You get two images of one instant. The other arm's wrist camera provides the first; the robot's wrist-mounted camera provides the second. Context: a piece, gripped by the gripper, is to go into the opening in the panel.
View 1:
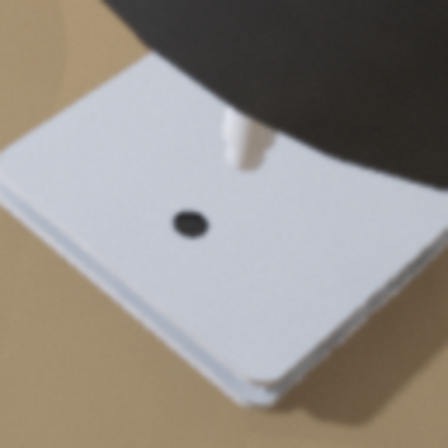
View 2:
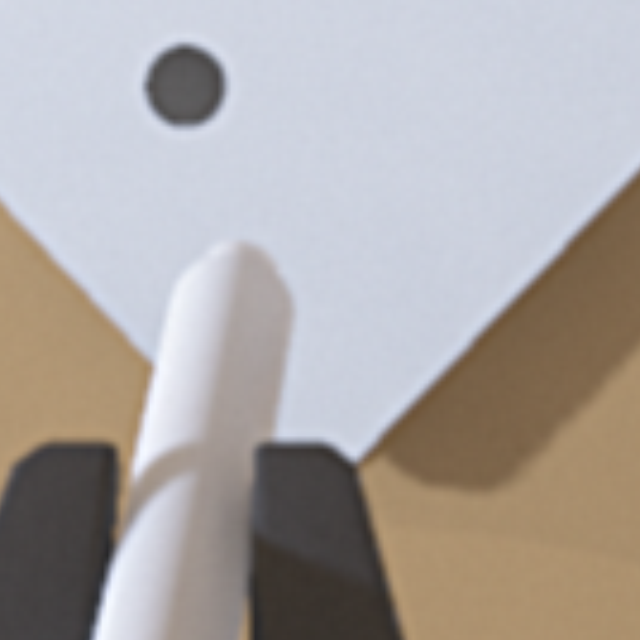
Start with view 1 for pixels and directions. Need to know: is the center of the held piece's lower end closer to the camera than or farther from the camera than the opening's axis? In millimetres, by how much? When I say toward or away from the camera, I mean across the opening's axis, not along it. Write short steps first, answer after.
Tip at (246, 158), opening at (190, 224)
Gap along the axis ≈ 28.0 mm
Pushed straight in, it lands at (224, 269)
Its miss has a component of 37.2 px closer to the camera
Scale that way ≈ 4.36 px/mm
Offset = 37.2 / 4.36 = 8.5 mm
So: 8.5 mm closer
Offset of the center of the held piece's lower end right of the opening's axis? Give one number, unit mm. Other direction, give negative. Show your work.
Tip at (246, 158), opening at (190, 224)
Gap along the axis ≈ 28.0 mm
Pushed straight in, it lands at (224, 269)
Its miss has a component of 40.9 px right
Scale that way ≈ 5.78 px/mm
Offset = 40.9 / 5.78 = 7.1 mm
So: 7.1
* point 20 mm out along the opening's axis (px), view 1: (203, 146)
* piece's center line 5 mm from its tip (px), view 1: (249, 138)
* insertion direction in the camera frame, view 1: [-0.01, 0.75, 0.66]
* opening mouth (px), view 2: (185, 86)
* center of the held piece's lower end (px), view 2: (239, 282)
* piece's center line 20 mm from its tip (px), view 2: (217, 393)
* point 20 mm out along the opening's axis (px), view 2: (172, 120)
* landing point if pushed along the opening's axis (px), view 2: (246, 209)
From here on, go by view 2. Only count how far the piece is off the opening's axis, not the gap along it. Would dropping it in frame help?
No
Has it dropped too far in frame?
Yes
